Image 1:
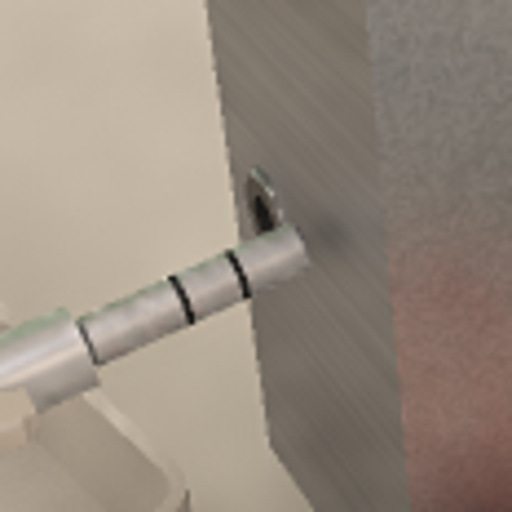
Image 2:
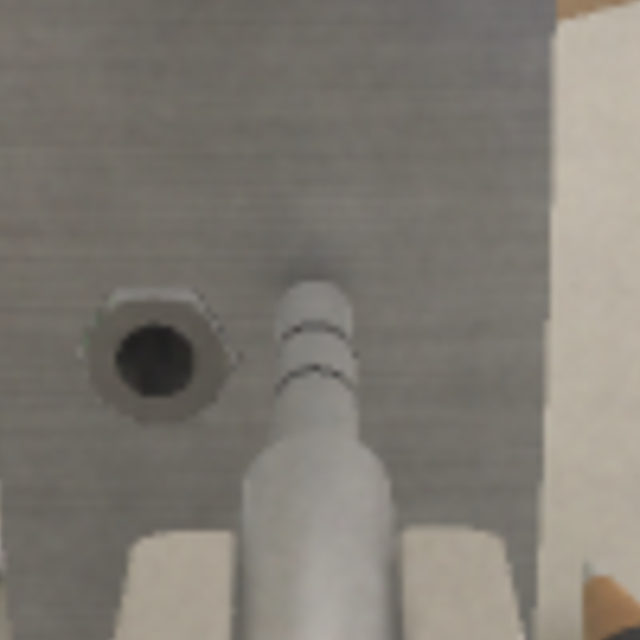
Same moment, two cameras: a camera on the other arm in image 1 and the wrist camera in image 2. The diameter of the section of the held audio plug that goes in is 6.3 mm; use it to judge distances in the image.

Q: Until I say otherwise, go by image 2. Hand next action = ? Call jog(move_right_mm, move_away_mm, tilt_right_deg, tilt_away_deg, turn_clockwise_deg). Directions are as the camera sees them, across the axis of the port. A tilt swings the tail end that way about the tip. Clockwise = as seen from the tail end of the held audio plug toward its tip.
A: jog(-13.1, 6.8, -1, -5, 0)
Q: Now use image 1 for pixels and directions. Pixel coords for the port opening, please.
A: (265, 221)
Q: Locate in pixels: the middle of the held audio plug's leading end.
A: (304, 244)
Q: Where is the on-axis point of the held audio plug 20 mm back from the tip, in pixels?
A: (157, 311)
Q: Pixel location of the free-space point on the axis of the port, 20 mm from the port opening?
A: (124, 272)
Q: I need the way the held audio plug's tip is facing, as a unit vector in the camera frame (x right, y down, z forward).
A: [0.88, -0.38, 0.29]
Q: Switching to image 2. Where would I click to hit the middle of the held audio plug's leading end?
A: (313, 308)
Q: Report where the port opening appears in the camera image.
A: (155, 361)
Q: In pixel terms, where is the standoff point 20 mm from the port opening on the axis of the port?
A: (133, 461)
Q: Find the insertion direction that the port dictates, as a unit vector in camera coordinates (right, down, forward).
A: [0.03, -0.14, 0.99]
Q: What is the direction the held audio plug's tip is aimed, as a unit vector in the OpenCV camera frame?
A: [0.02, -0.23, 0.97]
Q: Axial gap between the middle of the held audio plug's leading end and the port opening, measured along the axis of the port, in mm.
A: 0 mm
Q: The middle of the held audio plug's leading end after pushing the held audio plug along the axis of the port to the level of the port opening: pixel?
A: (313, 307)
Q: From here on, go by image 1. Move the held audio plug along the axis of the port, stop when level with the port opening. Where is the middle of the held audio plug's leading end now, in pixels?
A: (306, 243)
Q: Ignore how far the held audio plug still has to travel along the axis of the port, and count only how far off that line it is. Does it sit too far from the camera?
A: No.
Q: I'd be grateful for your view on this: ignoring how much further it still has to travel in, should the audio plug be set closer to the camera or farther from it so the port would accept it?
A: farther
